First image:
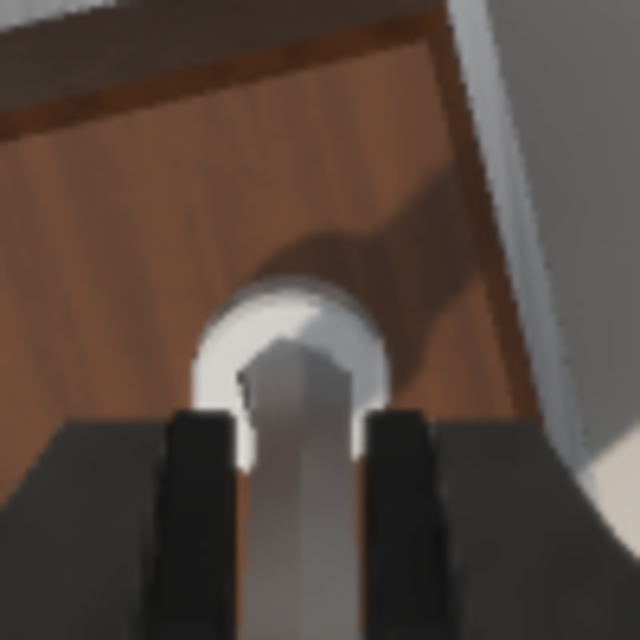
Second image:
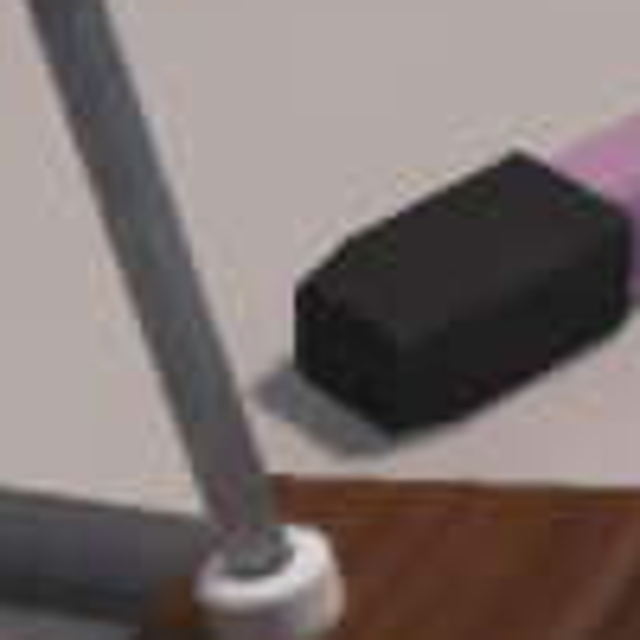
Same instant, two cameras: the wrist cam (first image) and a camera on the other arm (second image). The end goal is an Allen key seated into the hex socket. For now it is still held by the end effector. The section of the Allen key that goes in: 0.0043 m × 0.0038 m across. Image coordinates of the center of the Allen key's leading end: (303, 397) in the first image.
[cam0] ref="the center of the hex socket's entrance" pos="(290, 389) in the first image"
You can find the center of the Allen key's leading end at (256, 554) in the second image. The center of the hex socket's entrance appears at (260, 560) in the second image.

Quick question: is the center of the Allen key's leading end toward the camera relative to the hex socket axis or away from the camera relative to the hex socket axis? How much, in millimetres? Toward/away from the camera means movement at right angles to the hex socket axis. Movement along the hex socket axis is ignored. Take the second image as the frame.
away, 0.6 mm
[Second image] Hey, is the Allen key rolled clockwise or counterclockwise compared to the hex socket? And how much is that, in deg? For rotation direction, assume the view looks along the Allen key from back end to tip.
clockwise, 14°
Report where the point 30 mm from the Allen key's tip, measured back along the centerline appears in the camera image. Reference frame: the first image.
(301, 590)
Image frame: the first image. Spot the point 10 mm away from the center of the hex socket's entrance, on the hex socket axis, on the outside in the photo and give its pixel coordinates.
(289, 445)
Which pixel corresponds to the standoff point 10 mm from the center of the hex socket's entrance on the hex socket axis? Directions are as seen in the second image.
(208, 412)
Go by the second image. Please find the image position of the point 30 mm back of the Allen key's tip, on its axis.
(93, 84)
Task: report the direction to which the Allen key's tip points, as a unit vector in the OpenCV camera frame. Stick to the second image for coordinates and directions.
[0.29, 0.84, 0.46]
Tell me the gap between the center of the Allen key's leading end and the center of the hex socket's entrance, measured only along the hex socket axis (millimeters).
0.1 mm
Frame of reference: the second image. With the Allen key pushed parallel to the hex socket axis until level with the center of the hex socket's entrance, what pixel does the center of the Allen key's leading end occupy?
(257, 556)
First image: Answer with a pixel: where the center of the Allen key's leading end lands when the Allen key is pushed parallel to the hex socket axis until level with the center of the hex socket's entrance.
(303, 396)
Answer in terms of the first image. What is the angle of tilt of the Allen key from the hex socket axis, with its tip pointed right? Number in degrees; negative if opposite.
0
